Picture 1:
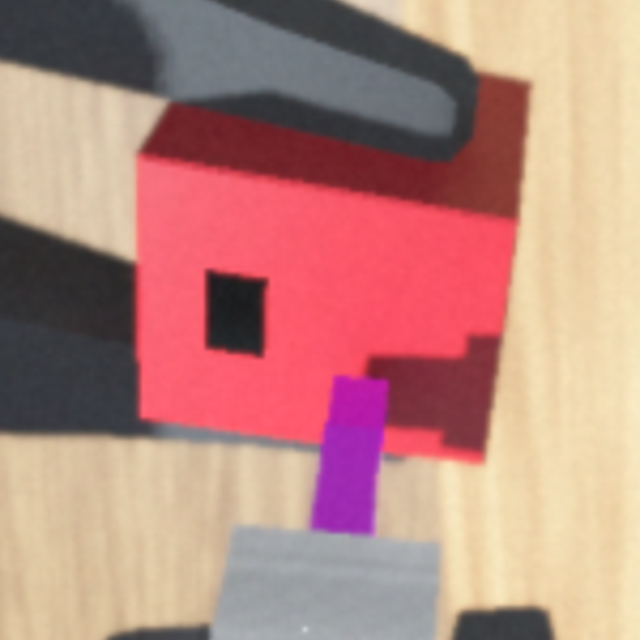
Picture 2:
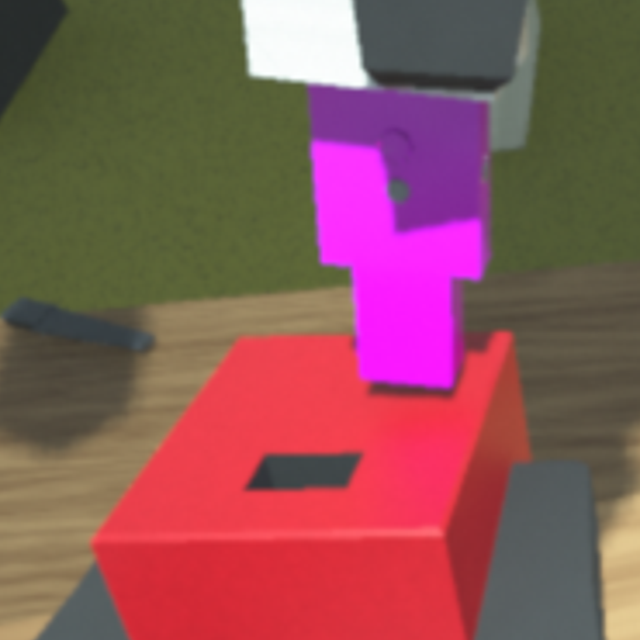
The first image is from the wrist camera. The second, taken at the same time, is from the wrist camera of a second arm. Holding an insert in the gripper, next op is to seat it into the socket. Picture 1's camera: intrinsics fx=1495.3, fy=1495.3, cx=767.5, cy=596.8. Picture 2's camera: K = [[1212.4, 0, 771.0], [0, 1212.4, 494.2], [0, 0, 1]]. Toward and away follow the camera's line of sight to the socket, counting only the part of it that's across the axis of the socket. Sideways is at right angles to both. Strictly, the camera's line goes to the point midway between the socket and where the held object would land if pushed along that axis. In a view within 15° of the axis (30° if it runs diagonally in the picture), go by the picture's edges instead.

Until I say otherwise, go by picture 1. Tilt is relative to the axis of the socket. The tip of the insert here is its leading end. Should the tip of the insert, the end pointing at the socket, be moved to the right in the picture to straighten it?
Yes
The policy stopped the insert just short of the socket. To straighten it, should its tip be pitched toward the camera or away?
Its tip should be pitched away from the camera.
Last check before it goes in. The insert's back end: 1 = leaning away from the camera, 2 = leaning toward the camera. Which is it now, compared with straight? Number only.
1
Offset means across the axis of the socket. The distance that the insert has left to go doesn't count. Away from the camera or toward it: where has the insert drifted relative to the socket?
Away from it
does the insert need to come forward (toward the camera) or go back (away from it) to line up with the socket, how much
forward, 3.4 mm
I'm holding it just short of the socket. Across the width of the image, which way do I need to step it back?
To the left.
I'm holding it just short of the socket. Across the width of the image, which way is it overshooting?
To the right.
